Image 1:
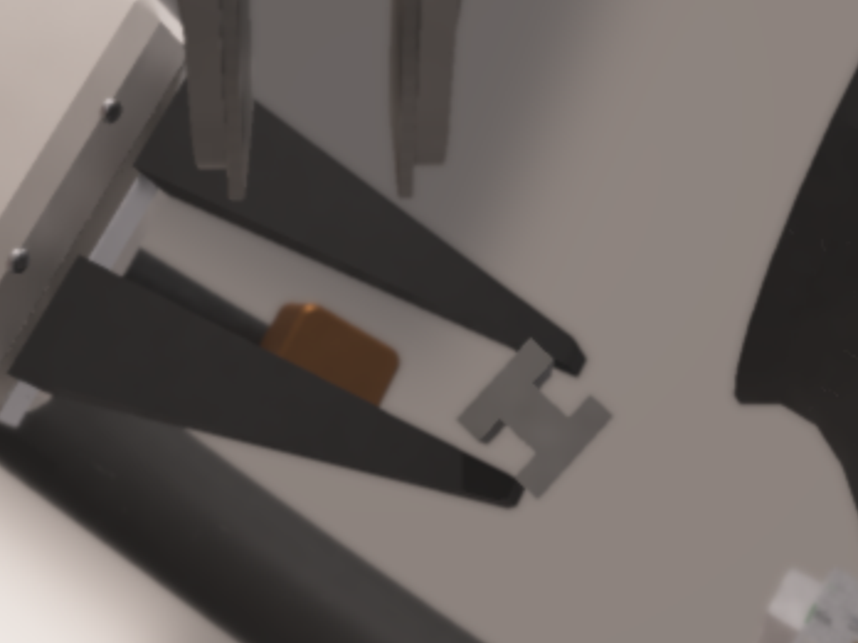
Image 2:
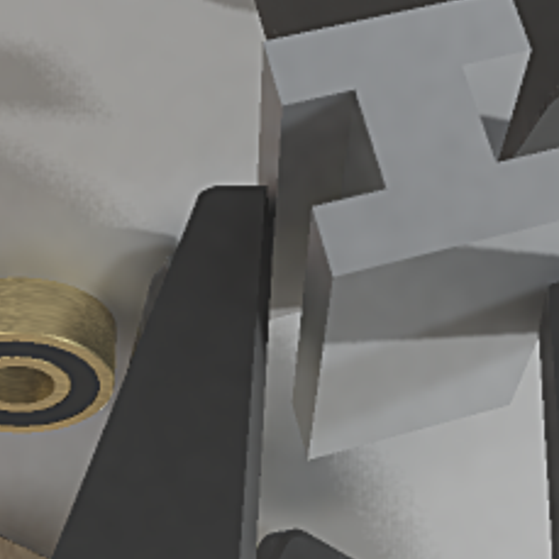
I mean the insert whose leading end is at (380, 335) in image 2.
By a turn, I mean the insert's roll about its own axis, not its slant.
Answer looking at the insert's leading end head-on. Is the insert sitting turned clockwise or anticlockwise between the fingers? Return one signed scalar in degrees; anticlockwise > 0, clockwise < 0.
-16
